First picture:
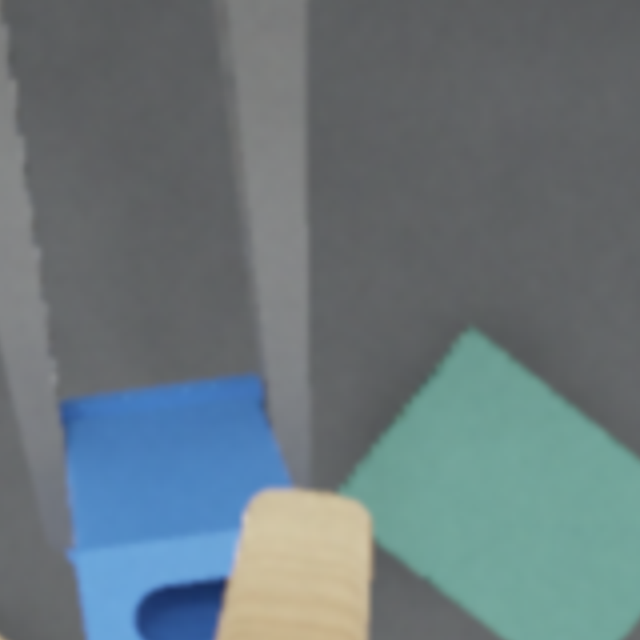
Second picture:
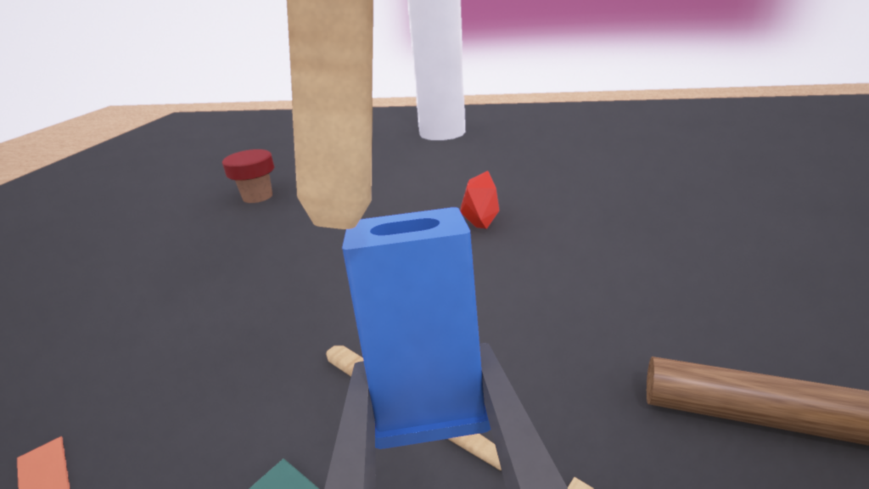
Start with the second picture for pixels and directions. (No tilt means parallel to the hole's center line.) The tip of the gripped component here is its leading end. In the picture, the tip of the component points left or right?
left
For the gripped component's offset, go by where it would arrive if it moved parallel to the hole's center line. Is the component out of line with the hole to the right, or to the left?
left
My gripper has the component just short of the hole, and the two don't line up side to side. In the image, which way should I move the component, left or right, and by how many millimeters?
Right, 10.7 mm
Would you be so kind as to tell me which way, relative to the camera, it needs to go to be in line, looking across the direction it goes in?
Away from the camera
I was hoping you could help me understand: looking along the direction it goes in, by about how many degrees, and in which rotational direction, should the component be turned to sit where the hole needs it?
13° counterclockwise
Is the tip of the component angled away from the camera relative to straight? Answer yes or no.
yes
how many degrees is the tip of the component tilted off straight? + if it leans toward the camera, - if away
-6°
